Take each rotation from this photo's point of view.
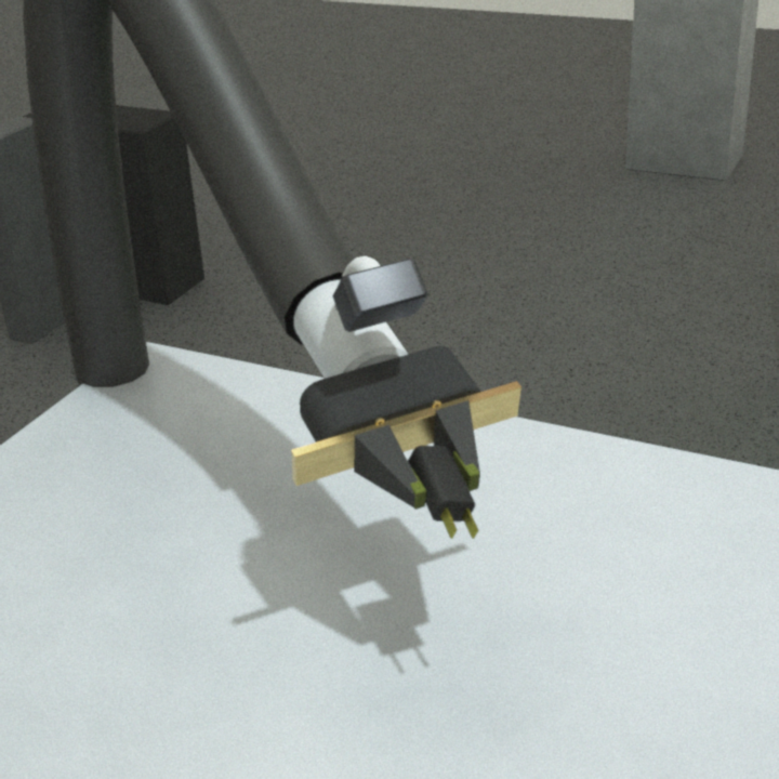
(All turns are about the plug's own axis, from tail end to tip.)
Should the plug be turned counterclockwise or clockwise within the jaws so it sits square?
counterclockwise
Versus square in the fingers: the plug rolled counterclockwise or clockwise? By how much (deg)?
clockwise, 20°
